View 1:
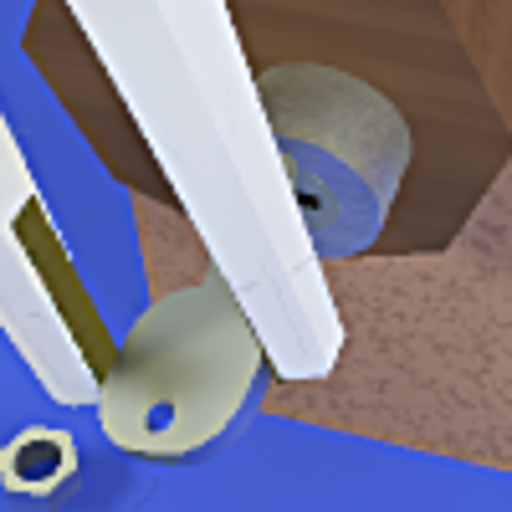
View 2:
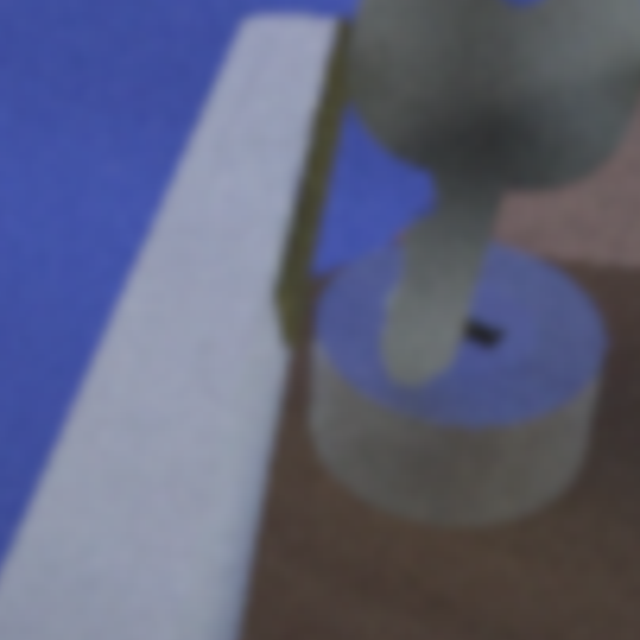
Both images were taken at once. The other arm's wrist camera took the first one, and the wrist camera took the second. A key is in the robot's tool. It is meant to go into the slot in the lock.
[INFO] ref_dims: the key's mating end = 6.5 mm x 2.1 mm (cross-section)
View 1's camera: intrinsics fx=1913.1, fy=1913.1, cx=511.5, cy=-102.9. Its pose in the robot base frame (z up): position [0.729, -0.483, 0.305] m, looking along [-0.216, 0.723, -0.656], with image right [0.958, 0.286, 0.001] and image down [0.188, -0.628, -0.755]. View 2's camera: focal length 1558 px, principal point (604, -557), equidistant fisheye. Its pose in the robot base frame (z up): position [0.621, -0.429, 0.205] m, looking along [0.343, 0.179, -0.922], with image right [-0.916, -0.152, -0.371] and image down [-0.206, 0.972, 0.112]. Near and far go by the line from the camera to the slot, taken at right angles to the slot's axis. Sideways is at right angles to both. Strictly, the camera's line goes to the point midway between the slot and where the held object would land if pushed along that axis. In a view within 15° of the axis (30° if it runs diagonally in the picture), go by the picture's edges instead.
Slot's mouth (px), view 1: (294, 197)
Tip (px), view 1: (287, 158)
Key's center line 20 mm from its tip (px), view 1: (223, 298)
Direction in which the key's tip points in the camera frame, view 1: [0.32, -0.77, 0.55]
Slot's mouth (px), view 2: (461, 326)
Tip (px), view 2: (403, 377)
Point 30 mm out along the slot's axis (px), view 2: (496, 34)
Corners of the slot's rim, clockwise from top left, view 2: (430, 302), (507, 332), (492, 351), (414, 320)
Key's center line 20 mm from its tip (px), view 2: (465, 167)
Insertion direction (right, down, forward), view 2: [-0.13, 0.98, 0.17]
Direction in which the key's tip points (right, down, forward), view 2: [-0.27, 0.96, -0.02]
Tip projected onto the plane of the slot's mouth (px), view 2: (402, 391)
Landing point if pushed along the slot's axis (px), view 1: (291, 149)

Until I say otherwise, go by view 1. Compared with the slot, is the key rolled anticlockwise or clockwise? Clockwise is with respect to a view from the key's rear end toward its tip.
Anticlockwise

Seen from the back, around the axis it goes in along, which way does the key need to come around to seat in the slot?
Clockwise

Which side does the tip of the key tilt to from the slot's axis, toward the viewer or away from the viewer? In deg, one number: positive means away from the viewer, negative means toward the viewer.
-13

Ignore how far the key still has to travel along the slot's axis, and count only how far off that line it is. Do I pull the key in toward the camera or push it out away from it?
Push it out away from the camera, 9 mm.
